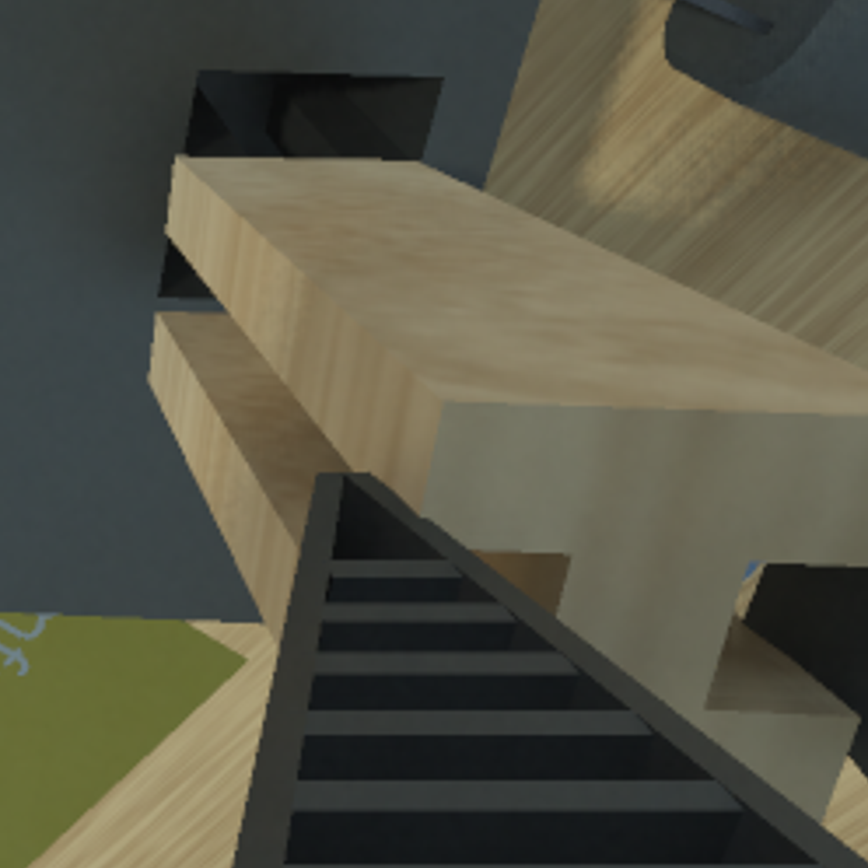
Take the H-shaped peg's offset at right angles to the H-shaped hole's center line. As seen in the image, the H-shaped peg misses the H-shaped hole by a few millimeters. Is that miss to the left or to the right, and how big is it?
To the left, 4.3 mm

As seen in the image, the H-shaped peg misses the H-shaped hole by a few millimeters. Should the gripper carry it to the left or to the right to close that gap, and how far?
To the right, 4.3 mm

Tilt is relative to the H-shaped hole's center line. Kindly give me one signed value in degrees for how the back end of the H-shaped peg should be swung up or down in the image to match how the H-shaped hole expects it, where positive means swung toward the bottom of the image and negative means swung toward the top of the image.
+10°

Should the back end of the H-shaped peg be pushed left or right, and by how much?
Right, 3°

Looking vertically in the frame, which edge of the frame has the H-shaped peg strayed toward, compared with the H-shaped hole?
The bottom edge

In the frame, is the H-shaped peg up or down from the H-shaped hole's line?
It's down from the line in the frame.
